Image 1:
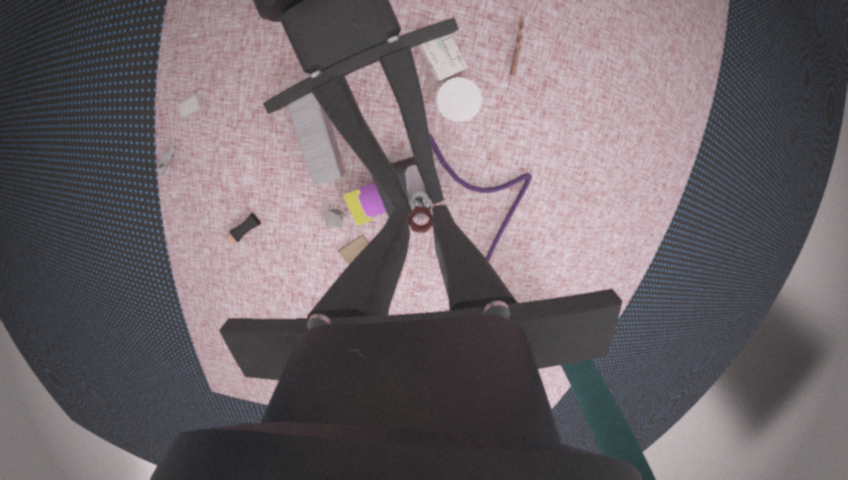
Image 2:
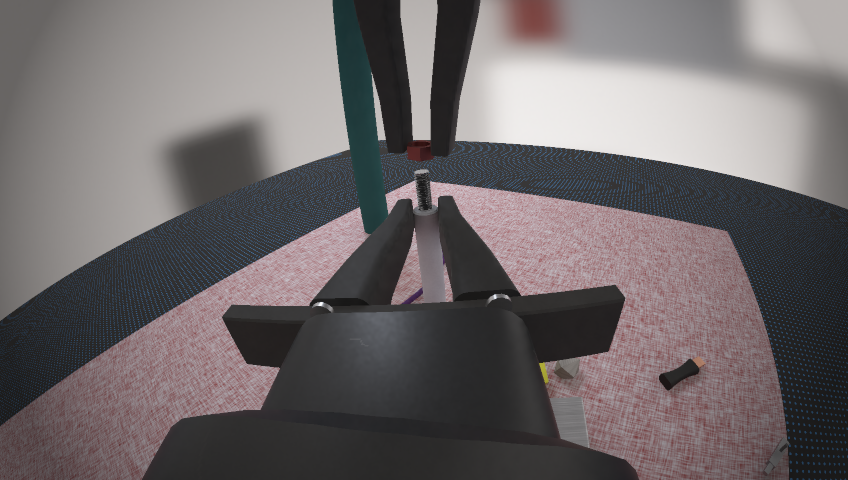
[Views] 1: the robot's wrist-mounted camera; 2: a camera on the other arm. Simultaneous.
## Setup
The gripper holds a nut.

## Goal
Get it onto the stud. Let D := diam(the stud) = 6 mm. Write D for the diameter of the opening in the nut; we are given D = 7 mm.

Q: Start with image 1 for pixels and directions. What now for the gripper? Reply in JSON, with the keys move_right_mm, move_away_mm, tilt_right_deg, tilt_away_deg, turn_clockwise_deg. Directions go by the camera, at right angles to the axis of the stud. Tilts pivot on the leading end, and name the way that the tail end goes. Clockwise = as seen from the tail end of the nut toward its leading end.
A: {"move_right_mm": 0.7, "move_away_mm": 1.1, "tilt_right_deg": 5, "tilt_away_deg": 3, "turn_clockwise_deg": 0}
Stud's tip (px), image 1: x=422, y=213
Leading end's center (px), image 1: x=421, y=217
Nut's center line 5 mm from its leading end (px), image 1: x=420, y=221
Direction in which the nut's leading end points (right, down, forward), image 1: [0.02, -0.39, 0.92]
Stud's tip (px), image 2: x=421, y=171
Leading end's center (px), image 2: x=420, y=156
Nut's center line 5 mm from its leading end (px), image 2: x=420, y=144
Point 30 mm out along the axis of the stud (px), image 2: x=413, y=93
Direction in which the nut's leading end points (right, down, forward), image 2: [0.02, 0.84, 0.54]
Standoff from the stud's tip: 6.1 mm
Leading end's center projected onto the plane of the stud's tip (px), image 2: x=422, y=172
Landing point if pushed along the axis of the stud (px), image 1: x=420, y=211
